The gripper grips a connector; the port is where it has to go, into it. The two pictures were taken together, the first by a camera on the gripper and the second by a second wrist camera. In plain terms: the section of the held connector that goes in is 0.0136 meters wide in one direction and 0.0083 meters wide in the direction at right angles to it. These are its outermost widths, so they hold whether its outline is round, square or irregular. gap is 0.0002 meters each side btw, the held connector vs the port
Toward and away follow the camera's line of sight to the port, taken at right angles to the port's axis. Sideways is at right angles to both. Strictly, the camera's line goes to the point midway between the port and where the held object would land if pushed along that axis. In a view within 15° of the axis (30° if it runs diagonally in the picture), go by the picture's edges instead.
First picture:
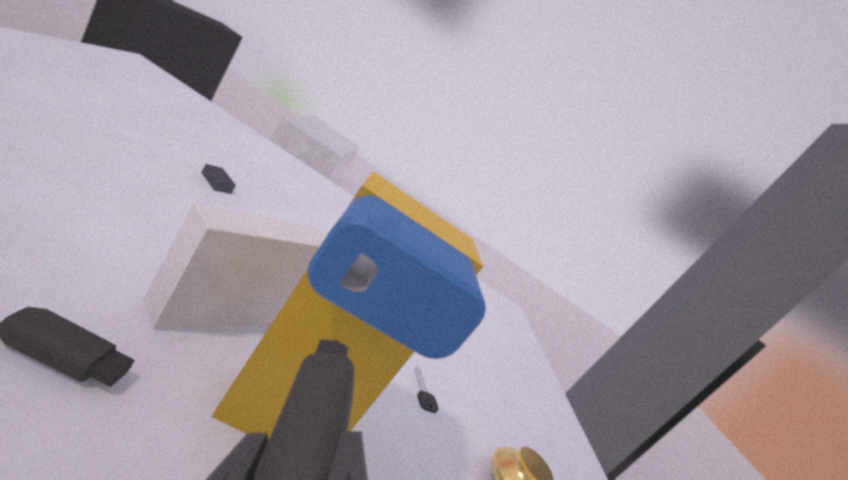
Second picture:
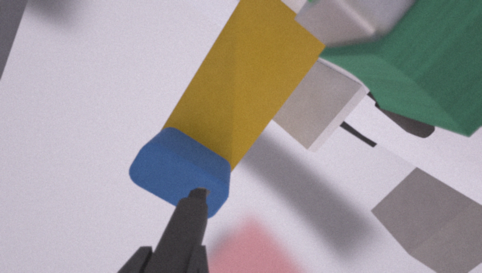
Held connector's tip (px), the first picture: x=333, y=360
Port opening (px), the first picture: x=360, y=274
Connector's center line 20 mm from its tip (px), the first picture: x=320, y=405
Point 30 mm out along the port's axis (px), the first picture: x=344, y=319
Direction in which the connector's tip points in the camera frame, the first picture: [-0.07, -0.26, 0.96]
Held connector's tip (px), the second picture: x=198, y=198
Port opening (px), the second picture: x=199, y=195
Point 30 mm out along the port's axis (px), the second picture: x=189, y=228
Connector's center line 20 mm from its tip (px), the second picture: x=187, y=228
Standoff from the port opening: 26.4 mm
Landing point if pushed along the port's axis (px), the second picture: x=205, y=174
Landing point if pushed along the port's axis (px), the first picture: x=349, y=315
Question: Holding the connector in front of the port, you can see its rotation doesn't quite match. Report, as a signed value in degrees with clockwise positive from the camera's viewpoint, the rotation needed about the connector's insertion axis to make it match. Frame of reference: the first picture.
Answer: +30 degrees
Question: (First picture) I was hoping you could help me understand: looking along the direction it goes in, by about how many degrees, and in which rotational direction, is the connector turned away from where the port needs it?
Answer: 30° counterclockwise
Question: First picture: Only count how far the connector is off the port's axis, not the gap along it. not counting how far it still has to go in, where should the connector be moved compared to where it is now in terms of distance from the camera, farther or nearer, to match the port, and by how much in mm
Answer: nearer, 16.5 mm
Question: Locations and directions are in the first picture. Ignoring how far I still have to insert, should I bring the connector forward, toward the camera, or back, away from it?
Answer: I should bring it forward.
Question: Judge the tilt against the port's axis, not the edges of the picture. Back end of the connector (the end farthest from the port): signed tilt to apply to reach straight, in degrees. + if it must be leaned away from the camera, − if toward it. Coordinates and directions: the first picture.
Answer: 4°
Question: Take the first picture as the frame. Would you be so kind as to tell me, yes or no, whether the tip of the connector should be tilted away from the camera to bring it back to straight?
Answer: No
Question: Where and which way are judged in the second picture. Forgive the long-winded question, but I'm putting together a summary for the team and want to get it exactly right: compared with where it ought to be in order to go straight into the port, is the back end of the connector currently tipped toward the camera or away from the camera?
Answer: Away
